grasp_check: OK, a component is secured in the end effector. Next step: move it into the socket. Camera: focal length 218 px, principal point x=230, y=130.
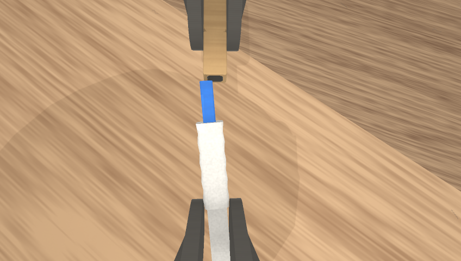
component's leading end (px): x=206, y=81
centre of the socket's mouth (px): x=215, y=78
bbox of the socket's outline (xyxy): [207, 75, 222, 81]
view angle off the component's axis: 85 degrees
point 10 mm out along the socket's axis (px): x=215, y=108

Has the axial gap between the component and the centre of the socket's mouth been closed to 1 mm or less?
yes
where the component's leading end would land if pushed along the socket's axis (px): x=206, y=78
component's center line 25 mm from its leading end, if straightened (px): x=205, y=159

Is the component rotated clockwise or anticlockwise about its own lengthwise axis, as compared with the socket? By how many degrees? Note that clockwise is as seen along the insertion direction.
Unclear from this view: probably between 13 degrees clockwise and 24 degrees anticlockwise. I'd look again from closer, or from another side.

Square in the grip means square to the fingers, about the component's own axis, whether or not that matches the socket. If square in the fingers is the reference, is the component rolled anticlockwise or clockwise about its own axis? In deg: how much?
Unclear from this view: probably between 25 degrees clockwise and 12 degrees anticlockwise. A closer look or another angle would help.

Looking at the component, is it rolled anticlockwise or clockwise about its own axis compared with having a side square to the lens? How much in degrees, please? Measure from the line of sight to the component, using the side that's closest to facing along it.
Can't tell exactly from this view: probably between 18 degrees clockwise and 19 degrees anticlockwise. I'd look again from closer, or from another side.

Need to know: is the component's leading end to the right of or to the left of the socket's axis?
left

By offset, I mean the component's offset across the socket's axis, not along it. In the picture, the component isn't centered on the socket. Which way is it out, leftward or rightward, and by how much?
Leftward, 3 mm

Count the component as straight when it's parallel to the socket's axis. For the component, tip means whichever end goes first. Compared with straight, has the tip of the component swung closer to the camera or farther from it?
closer

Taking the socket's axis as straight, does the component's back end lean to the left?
no

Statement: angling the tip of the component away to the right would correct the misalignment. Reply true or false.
true
